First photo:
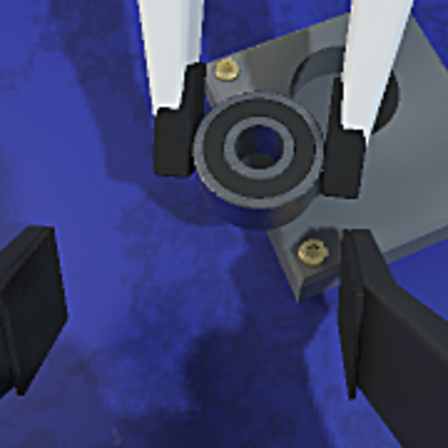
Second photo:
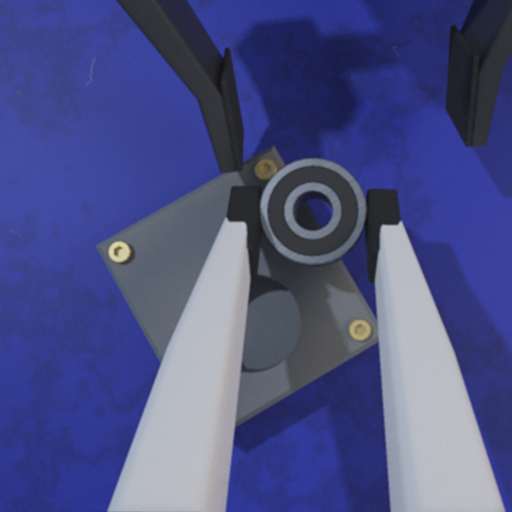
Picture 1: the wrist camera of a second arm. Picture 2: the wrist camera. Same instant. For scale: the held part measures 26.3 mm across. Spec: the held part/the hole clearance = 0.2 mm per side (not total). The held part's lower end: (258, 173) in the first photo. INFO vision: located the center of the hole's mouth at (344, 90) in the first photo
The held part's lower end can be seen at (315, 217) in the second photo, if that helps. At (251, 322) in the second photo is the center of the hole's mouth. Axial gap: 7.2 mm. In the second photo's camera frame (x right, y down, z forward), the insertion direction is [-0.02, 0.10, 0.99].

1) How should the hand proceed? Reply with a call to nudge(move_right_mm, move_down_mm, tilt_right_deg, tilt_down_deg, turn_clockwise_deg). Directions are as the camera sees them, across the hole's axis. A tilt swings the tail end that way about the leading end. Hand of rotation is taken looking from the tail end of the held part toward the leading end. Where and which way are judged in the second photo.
nudge(-17.2, 27.7, 2, -1, 0)
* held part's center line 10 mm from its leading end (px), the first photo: (259, 152)
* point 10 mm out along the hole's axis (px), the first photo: (349, 67)
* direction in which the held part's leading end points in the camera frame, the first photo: [-0.03, 0.39, 0.92]
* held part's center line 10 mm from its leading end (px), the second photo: (313, 212)
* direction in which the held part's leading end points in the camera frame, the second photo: [0.02, 0.07, 1.00]
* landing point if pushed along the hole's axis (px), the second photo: (315, 221)
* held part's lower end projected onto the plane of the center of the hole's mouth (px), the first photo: (259, 186)
